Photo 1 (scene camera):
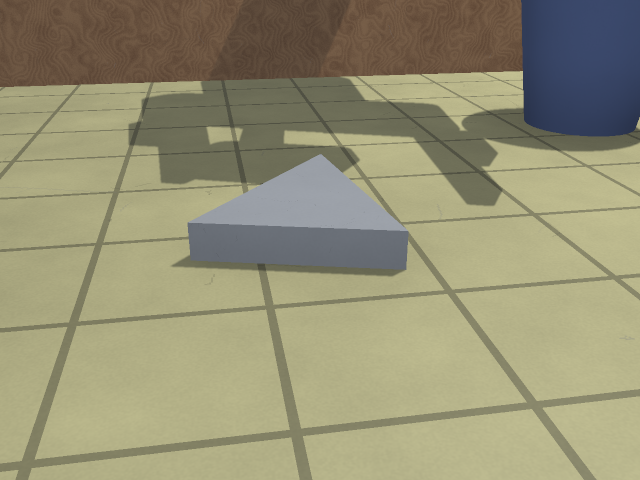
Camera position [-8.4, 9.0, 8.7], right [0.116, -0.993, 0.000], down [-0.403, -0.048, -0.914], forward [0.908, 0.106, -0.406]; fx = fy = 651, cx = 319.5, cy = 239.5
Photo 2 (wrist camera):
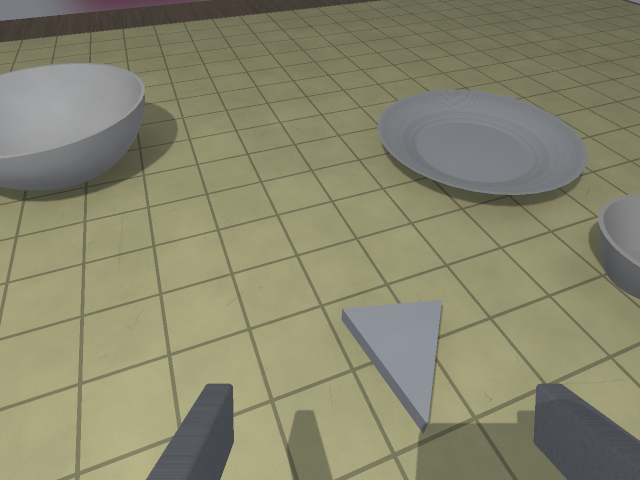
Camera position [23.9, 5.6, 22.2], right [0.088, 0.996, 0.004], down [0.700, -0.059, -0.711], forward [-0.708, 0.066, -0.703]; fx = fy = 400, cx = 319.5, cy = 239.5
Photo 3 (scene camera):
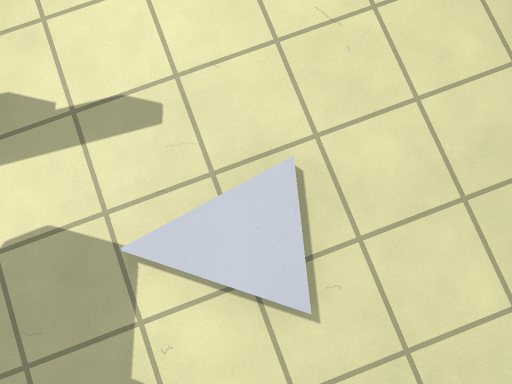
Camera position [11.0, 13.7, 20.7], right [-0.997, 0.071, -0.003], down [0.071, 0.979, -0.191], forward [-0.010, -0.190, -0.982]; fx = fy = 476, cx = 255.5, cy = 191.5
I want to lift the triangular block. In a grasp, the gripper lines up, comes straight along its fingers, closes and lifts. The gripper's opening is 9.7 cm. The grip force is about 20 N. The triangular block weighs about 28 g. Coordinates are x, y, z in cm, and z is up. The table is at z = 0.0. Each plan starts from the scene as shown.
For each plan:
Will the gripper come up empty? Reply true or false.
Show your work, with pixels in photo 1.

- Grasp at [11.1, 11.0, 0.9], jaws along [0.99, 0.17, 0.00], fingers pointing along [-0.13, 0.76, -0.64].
Open fingertips: [321, 166] and [342, 281]
Their height above the table: 0.9 cm
Way in: a finger hits the triangular block at [325, 158].
Answer: true

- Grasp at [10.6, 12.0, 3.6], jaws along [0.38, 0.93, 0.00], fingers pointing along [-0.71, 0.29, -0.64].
Open fingertips: [168, 116] and [448, 157]
Their height above the table: 3.6 cm
Way in: clear.
Between the pads: nothing. They close 2.0 cm to the side of it.
Answer: true
